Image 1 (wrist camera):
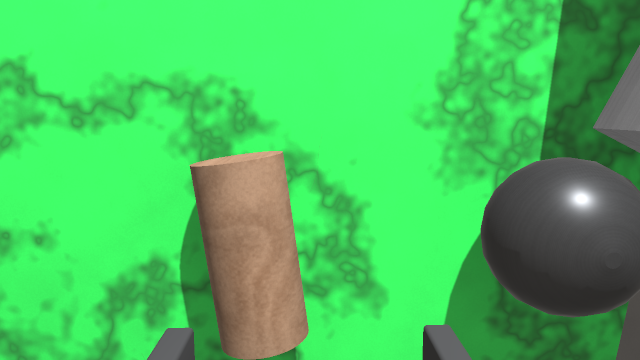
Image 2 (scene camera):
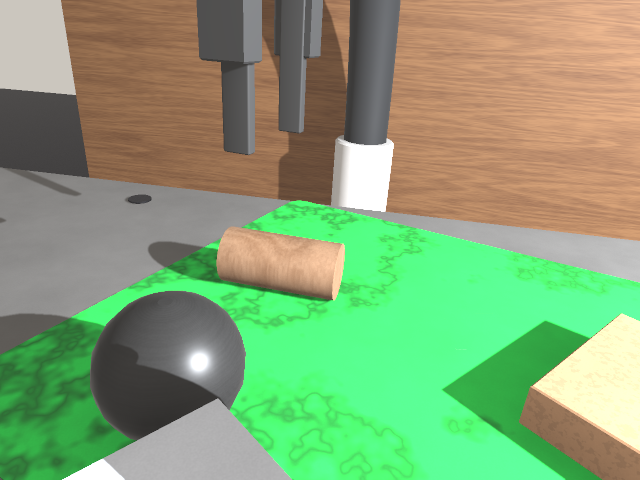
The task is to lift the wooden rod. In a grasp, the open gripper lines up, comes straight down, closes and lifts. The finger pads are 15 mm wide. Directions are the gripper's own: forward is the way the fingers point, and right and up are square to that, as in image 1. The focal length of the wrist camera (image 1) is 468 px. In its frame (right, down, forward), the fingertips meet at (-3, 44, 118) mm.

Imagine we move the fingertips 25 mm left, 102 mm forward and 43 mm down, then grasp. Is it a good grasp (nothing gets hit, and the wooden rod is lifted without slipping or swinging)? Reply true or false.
true

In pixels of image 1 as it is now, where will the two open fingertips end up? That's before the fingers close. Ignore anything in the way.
(197, 329) and (316, 328)

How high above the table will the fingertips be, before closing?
10 mm
